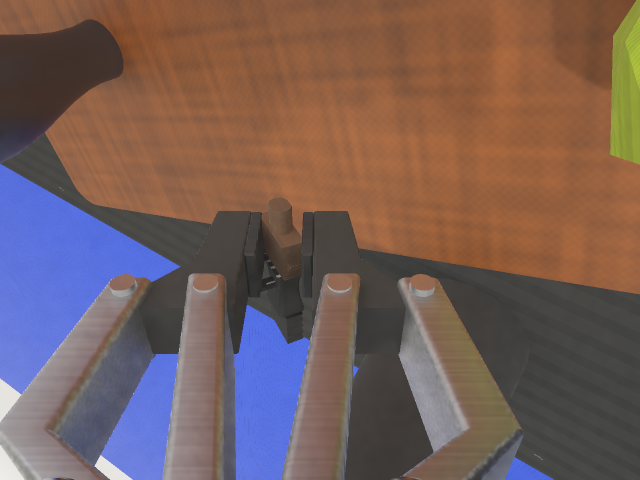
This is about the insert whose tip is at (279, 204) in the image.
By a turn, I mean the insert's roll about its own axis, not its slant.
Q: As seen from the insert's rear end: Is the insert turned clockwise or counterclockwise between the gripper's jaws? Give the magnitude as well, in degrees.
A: clockwise, 26°
